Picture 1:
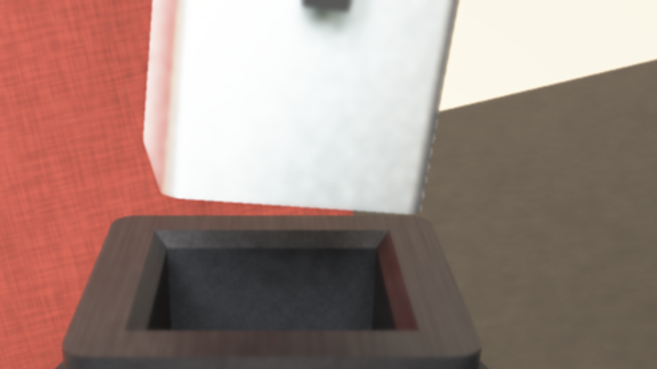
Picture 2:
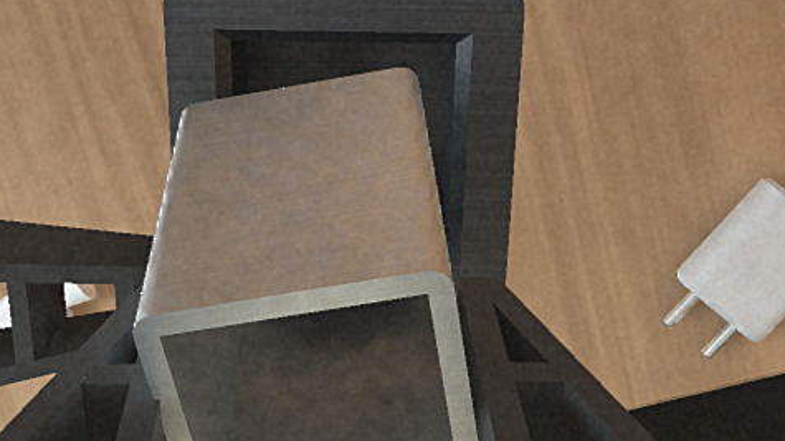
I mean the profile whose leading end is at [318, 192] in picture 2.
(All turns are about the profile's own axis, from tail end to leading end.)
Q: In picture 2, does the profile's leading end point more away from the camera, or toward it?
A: away
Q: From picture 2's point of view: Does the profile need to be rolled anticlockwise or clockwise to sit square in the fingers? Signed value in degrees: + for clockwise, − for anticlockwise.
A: 10
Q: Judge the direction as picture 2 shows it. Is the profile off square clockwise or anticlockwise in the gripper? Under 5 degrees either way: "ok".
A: anticlockwise
